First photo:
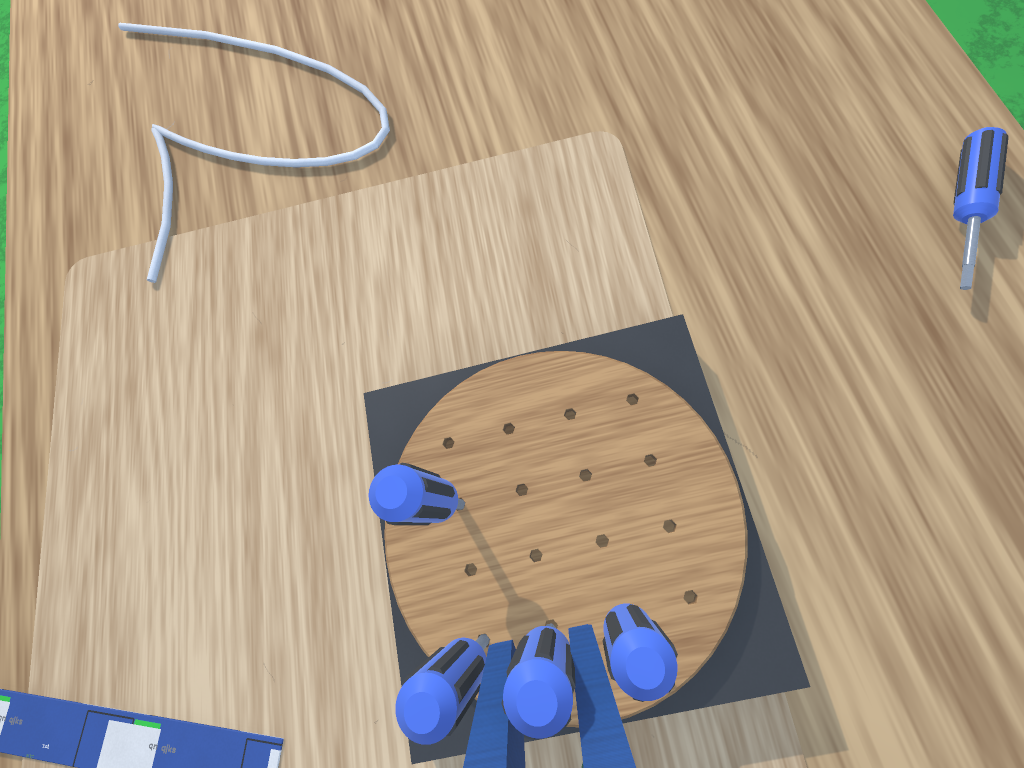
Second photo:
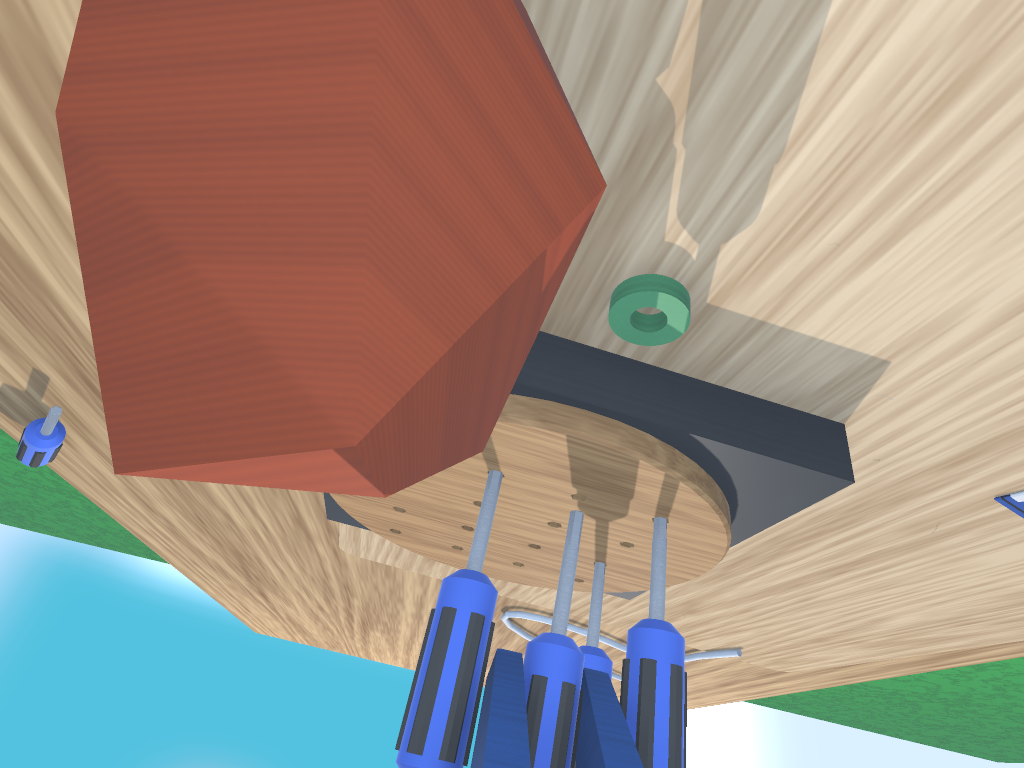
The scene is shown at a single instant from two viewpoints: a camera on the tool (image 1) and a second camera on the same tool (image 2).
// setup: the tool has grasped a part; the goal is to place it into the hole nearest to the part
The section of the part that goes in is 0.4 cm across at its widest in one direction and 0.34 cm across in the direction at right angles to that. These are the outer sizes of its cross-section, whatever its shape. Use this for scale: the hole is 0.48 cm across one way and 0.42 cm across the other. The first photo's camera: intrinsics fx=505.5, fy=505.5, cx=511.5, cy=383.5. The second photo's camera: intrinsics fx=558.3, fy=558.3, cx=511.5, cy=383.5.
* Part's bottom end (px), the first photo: x=550, y=629
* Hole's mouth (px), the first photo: x=551, y=626
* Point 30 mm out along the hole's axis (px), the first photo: x=545, y=646
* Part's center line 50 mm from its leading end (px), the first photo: x=543, y=668
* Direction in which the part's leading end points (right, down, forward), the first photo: [0.11, 0.27, 0.96]
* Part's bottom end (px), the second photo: x=577, y=512
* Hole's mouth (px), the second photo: x=579, y=497
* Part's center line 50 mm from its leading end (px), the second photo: x=544, y=719
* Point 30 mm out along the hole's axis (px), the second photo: x=564, y=608
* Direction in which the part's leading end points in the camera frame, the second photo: [0.21, -0.79, 0.57]
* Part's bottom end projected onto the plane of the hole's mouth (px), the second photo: x=579, y=497
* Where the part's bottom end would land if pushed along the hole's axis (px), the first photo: x=551, y=626

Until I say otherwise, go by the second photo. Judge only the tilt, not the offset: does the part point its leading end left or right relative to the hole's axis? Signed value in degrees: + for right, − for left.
1

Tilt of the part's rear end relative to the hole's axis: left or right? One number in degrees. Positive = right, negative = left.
-1

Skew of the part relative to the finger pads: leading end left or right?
Right

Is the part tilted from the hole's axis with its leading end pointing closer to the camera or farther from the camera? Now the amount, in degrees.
0°
